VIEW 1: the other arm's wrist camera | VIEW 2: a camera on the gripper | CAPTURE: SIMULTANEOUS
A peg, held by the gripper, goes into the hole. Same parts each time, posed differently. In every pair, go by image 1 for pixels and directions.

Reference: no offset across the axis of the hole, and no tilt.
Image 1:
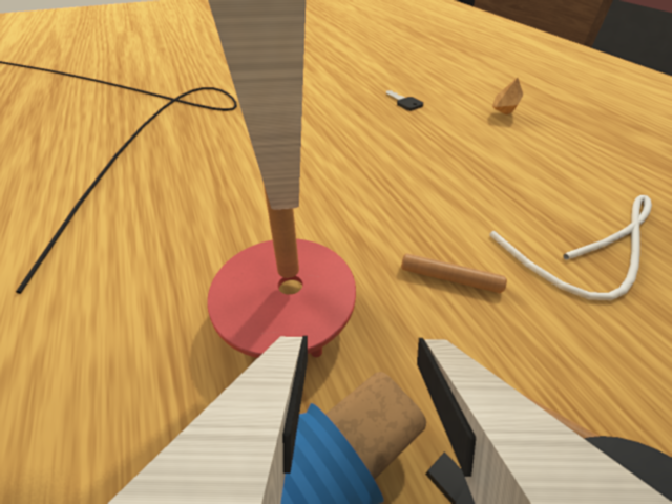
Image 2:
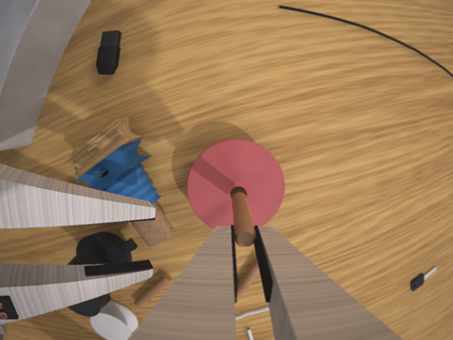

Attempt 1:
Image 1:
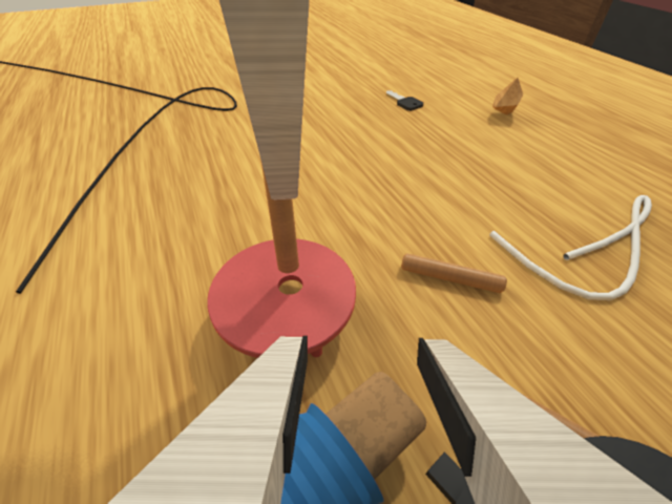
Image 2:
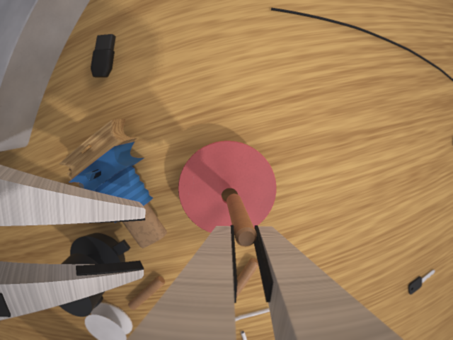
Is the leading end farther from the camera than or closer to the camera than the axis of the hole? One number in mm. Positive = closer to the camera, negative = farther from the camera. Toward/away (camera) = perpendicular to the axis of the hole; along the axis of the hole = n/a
-2
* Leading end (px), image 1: (288, 267)
